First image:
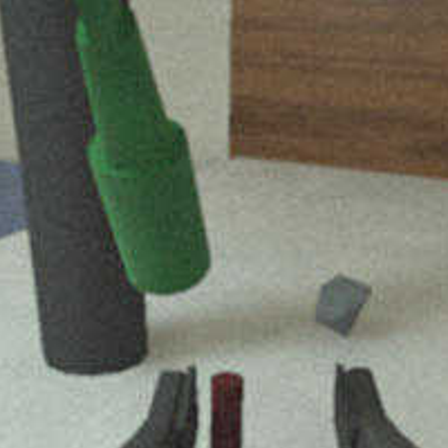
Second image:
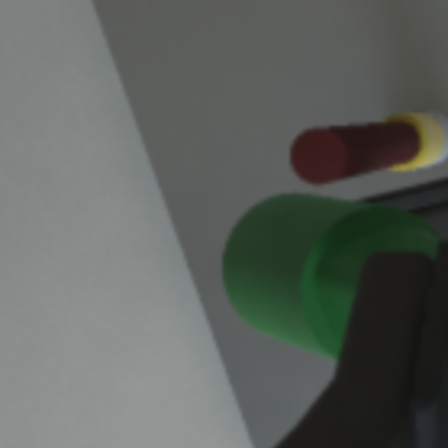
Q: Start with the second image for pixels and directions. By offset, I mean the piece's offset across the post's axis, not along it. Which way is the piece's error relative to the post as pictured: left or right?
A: Right
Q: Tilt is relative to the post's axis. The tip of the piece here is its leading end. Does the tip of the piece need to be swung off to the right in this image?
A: Yes.
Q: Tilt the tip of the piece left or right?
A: Right
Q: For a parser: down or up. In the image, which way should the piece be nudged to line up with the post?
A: up
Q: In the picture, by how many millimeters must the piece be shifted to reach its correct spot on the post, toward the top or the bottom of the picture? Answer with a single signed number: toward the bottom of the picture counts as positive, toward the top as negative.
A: -9.0 mm
